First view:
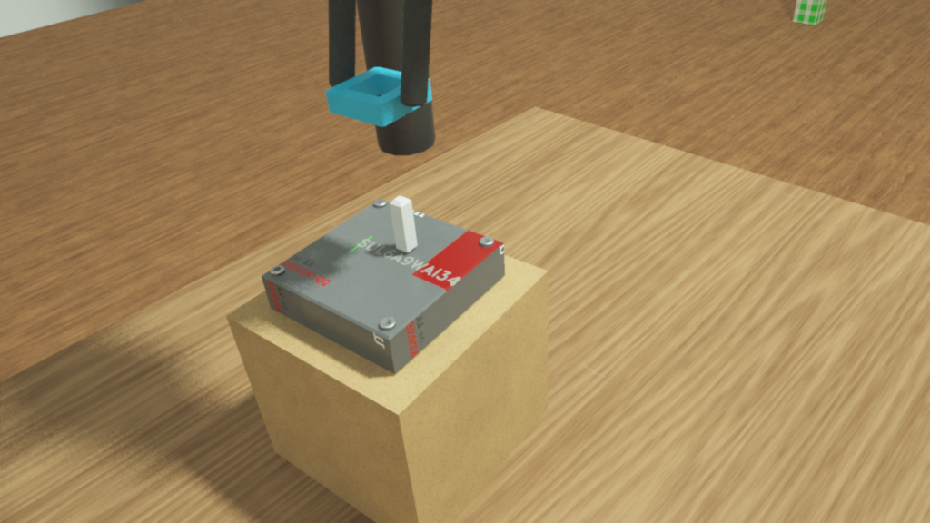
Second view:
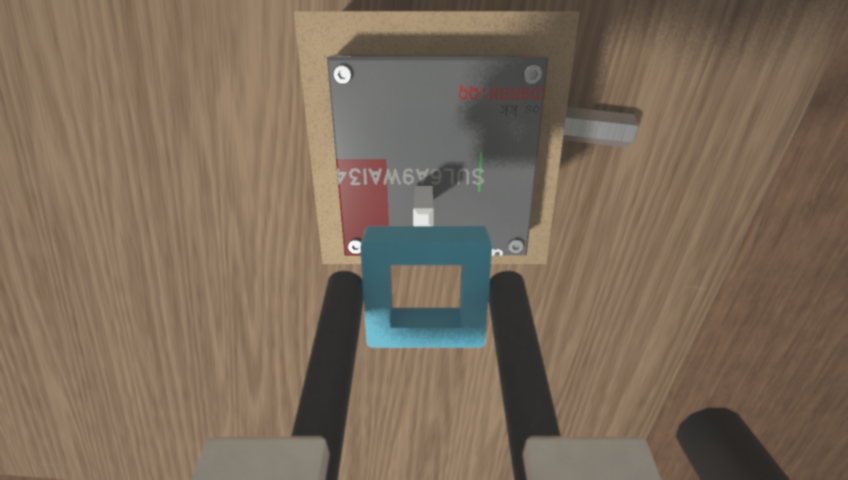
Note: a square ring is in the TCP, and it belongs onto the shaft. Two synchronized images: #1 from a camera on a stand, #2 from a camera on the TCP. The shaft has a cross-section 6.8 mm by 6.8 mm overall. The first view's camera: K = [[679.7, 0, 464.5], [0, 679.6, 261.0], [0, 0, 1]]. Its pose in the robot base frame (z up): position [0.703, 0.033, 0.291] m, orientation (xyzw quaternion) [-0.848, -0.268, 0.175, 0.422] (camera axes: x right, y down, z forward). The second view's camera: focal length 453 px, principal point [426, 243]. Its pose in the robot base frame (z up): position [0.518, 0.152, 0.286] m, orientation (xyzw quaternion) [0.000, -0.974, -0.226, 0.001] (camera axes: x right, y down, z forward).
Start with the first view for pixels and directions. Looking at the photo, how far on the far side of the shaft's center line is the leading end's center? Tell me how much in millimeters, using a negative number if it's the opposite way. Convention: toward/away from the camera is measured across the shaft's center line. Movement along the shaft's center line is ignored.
-0.9
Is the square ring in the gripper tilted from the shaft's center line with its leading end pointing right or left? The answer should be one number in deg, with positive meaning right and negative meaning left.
0
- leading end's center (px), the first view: [381, 106]
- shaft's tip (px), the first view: [399, 198]
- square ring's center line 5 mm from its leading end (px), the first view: [379, 93]
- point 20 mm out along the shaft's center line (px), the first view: [393, 157]
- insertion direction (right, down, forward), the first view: [0.07, 0.81, 0.58]
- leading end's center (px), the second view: [426, 278]
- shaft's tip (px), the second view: [423, 219]
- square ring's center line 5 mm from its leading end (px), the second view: [426, 289]
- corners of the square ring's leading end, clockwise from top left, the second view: [364, 225], [487, 225], [481, 326], [370, 326]
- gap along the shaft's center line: 43.3 mm
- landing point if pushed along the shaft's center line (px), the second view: [425, 213]
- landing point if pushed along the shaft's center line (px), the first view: [395, 200]
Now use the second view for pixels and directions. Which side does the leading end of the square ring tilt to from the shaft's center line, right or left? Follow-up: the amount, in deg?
0°
